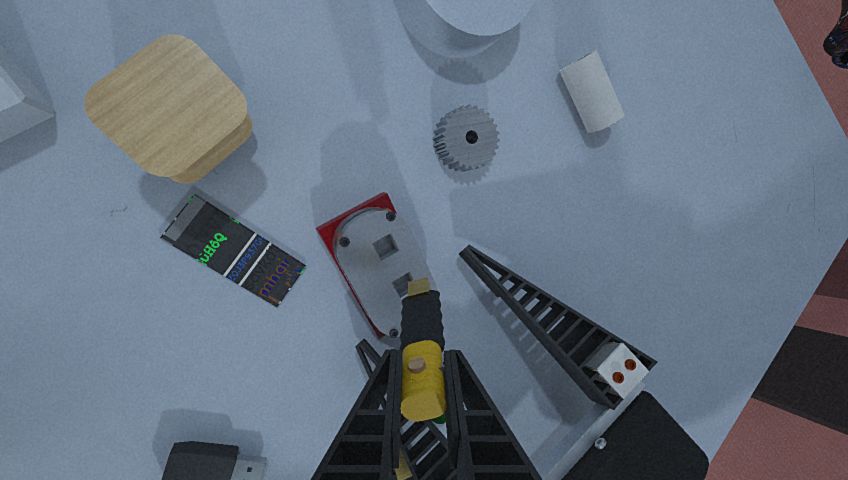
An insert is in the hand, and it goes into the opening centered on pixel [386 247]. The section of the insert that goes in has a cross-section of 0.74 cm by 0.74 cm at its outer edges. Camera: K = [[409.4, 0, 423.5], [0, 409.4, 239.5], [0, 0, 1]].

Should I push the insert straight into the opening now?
No. Swing the insert's back end 22° right and 11° toward the top of the picture, pivoting on its tip. Turn it 6° counterclockwise, as seen from its back end. Move the insert 5.3 mm left and 10.4 mm toward the top of the picture. Then guide it straight in.
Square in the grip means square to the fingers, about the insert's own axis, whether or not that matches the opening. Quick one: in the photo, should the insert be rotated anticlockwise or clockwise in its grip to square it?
It should be rotated clockwise in its grip.
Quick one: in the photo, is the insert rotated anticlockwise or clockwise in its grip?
It's rotated anticlockwise in its grip.
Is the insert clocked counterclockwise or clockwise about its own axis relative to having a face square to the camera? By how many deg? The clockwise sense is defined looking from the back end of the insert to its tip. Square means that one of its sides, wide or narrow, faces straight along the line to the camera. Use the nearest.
Counterclockwise, 15°
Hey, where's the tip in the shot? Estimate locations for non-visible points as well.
(420, 287)
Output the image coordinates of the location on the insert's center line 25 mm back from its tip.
(421, 327)
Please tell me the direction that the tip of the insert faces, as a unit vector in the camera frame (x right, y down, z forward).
[-0.02, -0.41, 0.91]
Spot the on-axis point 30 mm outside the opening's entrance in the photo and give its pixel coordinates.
(413, 266)
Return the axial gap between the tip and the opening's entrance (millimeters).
23.5 mm
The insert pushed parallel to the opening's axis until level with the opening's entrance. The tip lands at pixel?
(398, 270)
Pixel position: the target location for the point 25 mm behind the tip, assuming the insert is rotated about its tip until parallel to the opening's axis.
(451, 311)
